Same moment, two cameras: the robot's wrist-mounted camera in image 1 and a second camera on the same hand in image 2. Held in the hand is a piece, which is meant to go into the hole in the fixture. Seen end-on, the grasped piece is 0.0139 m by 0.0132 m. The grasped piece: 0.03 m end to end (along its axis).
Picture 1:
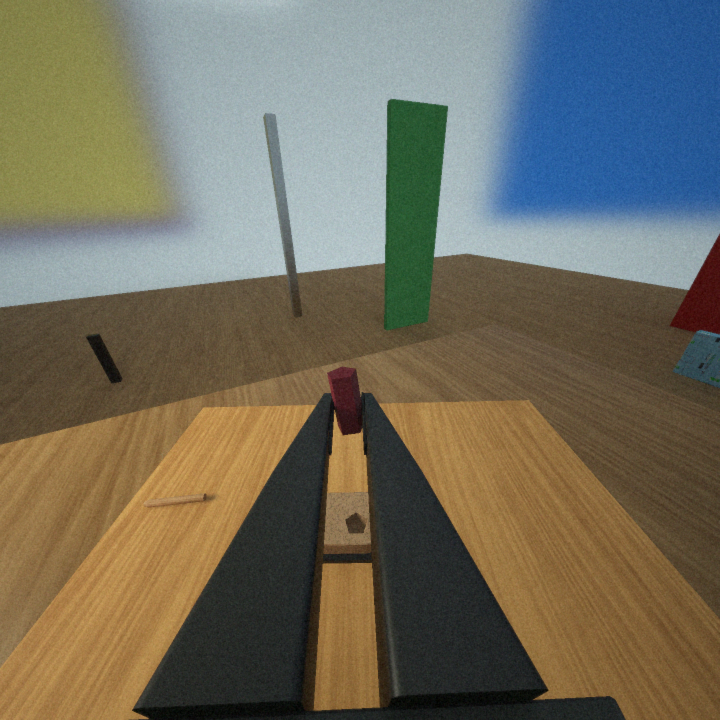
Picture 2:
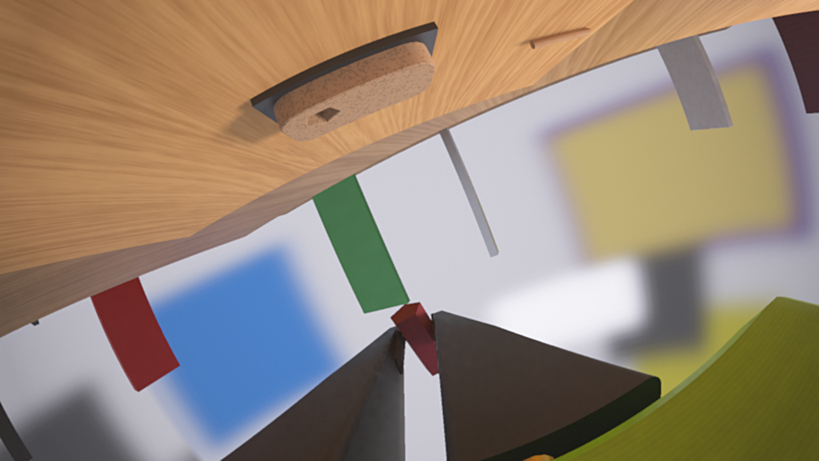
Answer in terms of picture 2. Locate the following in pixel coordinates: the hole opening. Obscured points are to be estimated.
(322, 117)

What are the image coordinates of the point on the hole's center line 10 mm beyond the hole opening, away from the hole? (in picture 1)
(356, 513)

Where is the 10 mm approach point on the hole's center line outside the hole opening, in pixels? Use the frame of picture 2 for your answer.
(331, 139)

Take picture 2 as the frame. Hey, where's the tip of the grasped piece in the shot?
(405, 312)

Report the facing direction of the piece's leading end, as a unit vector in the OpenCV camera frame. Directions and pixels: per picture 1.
[0.14, 0.92, 0.37]

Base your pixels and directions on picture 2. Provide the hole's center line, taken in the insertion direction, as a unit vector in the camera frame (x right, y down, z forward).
[-0.39, -0.92, -0.09]

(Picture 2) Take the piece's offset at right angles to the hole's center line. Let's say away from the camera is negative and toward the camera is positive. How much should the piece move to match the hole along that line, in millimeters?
-1.0 mm

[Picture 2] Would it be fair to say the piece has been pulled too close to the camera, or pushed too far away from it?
pulled

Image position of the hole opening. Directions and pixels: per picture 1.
(356, 523)

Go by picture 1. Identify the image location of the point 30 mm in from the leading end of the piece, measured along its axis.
(341, 373)

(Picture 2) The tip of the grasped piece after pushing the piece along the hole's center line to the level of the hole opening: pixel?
(321, 116)

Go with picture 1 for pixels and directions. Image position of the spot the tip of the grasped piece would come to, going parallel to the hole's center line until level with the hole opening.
(357, 524)

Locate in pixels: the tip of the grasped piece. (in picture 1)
(351, 427)

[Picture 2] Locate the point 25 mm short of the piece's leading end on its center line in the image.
(434, 355)

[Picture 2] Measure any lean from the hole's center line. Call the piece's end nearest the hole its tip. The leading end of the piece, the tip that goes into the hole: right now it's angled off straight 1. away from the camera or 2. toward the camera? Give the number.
2

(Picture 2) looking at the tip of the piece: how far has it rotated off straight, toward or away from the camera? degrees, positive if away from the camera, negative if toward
-6.2°

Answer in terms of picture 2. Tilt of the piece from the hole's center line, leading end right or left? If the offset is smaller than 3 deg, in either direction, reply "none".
Left
